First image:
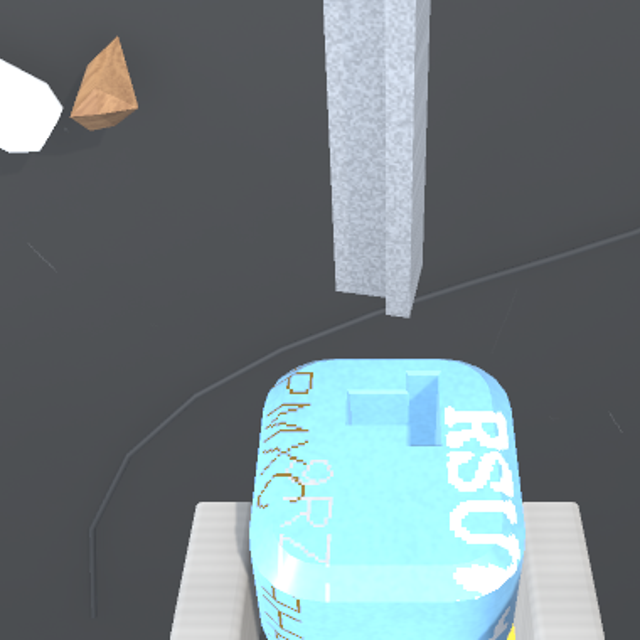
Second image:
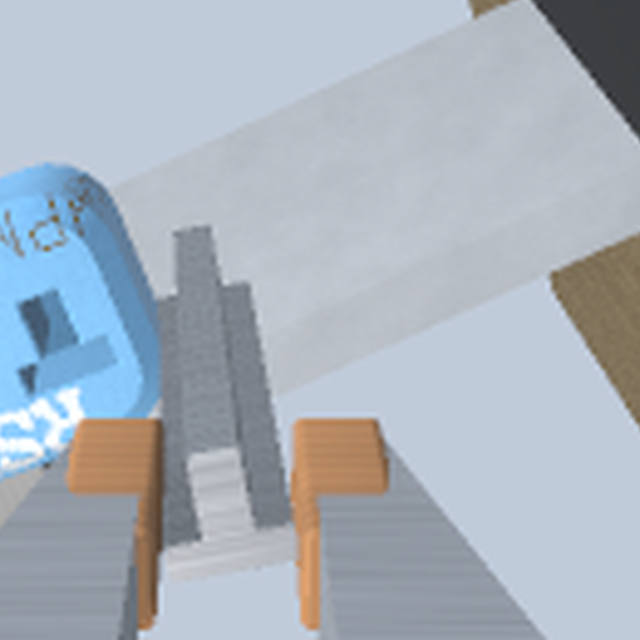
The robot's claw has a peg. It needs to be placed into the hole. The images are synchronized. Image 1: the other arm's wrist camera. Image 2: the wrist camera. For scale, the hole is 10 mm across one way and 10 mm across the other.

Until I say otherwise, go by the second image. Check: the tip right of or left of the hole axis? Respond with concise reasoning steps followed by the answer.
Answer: Tip at [200, 272], hole at [56, 340]
Gap along the axis ≈ 2.5 mm
Pushed straight in, it lands at [199, 265]
Its miss has a component of 140.0 px right
Scale that way ≈ 9.67 px/mm
Offset = 140.0 / 9.67 = 14.5 mm
Answer: Right

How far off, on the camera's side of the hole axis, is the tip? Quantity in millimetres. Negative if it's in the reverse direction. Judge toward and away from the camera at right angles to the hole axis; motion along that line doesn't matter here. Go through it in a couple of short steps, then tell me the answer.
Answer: The second image: tip at [200, 272], hole at [56, 340]
The first image: tip at [377, 285], hole at [394, 407]
Let g be the gap along the axis, d the offset away from the second image's camera, and s the offset to the right in the second image
s ≈ 14.5 mm
In the second image it looks -9.1 mm out along the axis: 0.32 g + 0.94 d - 0.12 s = -9.1
In the first image it looks 14.5 mm out along the axis: 0.64 g - 0.31 d + 0.7 s = 14.5
Solving: g = 2.6 mm, d = -8.7 mm
Answer: 8.7

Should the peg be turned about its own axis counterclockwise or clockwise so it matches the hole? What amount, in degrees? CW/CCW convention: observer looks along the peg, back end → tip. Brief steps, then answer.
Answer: Across its tip, its midline runs from [154, 280] to [245, 263]
Matched to the hole, that would run from [157, 288] to [243, 255]
So it's rolled about 11° clockwise
Answer: 11° counterclockwise
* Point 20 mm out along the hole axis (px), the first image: [395, 274]
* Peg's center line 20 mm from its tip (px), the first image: [376, 151]
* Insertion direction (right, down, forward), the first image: [0.00, 0.76, 0.65]
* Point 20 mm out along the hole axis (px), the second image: [46, 407]
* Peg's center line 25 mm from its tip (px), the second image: [208, 350]
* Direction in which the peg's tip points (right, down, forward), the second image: [-0.04, -0.37, 0.93]
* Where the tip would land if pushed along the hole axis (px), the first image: [377, 300]
